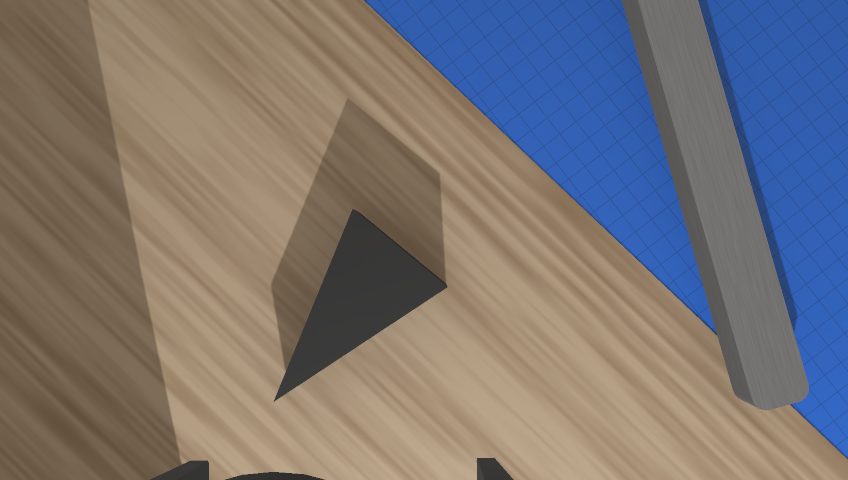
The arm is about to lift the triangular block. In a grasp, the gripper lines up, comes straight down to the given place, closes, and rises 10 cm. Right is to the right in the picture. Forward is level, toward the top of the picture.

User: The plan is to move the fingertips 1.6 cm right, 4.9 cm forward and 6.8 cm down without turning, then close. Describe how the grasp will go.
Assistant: It's held firmly, and lifts cleanly.
